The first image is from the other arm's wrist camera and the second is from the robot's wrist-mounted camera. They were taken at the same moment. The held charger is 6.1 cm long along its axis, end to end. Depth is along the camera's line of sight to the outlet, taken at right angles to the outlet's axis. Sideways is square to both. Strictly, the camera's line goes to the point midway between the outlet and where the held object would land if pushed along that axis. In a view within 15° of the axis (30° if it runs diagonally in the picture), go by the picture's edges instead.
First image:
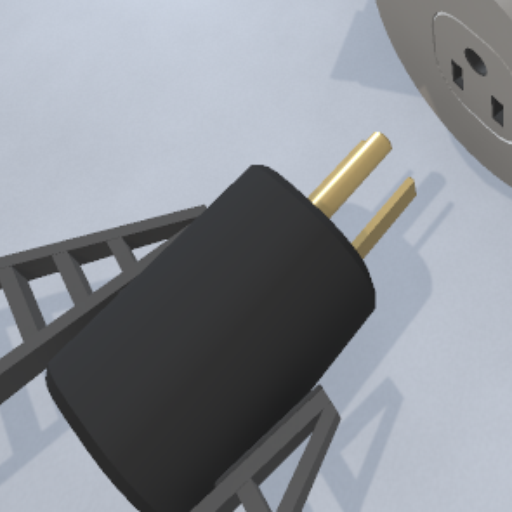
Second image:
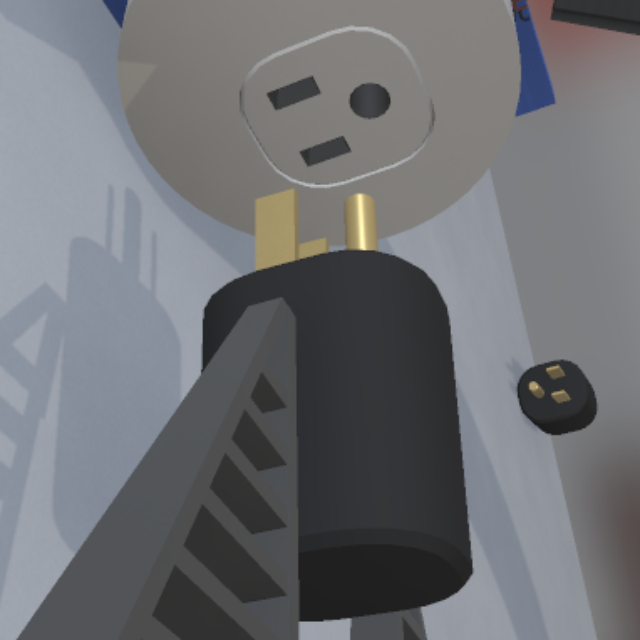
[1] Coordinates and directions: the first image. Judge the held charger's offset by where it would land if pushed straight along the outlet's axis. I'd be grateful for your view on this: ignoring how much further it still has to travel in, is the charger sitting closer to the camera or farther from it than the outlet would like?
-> farther

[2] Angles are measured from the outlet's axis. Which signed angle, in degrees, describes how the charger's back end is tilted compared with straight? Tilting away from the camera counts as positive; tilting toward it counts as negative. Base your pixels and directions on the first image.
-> -3°

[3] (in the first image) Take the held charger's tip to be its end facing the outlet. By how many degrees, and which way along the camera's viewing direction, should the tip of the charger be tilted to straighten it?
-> 3° toward the camera

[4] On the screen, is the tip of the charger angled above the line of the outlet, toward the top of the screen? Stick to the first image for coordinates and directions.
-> Yes

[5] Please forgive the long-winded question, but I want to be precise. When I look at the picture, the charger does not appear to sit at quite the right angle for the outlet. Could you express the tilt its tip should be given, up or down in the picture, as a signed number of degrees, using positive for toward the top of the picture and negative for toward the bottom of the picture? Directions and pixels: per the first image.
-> -9°

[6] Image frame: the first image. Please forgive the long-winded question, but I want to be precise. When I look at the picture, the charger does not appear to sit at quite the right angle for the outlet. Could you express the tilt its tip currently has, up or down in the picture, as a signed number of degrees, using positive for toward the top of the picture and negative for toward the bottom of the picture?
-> +9°
